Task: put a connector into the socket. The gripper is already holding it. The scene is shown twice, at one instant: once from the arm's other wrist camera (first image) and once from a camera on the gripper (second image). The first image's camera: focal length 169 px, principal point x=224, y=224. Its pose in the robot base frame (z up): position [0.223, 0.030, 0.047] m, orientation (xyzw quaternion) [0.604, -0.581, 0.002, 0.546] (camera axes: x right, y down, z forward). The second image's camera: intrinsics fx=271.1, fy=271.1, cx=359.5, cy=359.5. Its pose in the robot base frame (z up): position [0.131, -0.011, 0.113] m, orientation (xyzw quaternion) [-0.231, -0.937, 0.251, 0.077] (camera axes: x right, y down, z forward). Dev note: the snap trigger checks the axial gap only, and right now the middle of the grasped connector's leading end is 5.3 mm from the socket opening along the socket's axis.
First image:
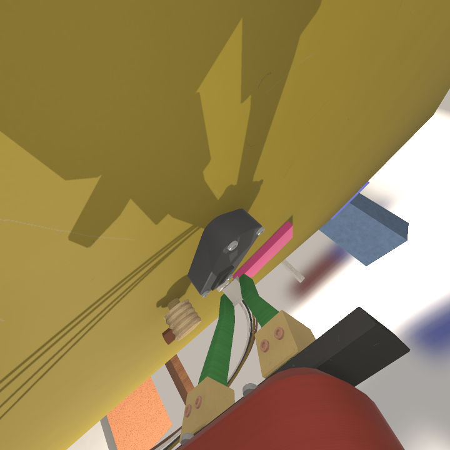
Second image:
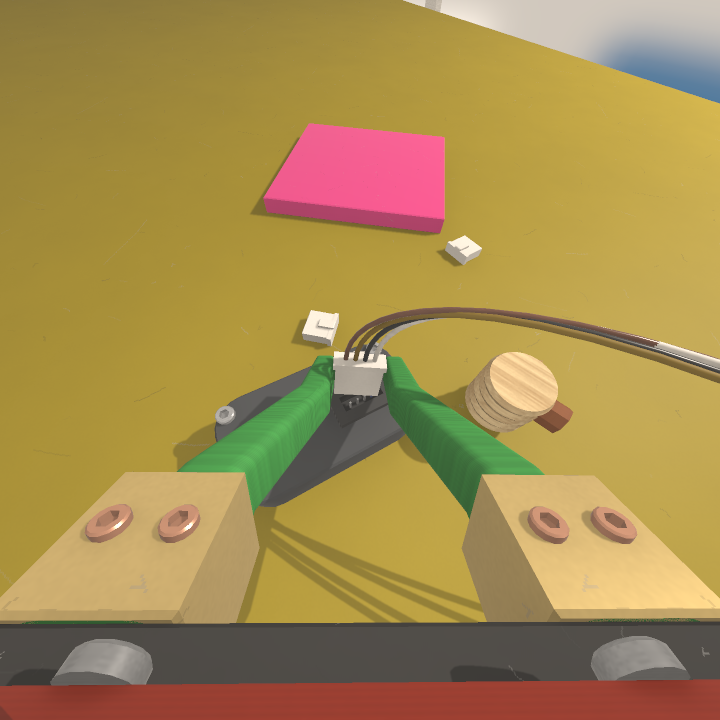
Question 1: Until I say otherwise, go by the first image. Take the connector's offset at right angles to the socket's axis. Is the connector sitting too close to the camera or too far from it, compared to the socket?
Too close

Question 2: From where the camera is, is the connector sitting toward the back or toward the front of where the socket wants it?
front

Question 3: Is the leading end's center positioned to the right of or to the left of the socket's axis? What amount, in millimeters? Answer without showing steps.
2 mm right

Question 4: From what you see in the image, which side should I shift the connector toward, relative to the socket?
The left

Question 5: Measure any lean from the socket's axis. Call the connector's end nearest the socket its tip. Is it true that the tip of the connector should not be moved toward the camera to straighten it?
Yes

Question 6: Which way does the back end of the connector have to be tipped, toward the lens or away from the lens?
Toward the lens

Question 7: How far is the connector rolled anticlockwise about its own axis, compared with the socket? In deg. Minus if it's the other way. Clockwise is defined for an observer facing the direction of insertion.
-28

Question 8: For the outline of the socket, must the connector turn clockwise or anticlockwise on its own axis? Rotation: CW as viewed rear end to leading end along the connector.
anticlockwise
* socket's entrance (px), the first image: x=223, y=279
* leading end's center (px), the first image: x=229, y=283
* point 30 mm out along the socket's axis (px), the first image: x=250, y=313
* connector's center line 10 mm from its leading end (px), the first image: x=238, y=293
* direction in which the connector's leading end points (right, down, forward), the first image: [-0.68, -0.72, 0.17]
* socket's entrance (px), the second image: x=361, y=395
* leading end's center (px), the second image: x=355, y=389
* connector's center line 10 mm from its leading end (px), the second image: x=358, y=370
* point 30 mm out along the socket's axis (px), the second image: x=364, y=352
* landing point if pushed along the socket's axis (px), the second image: x=355, y=395
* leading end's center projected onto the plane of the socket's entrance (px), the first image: x=225, y=277
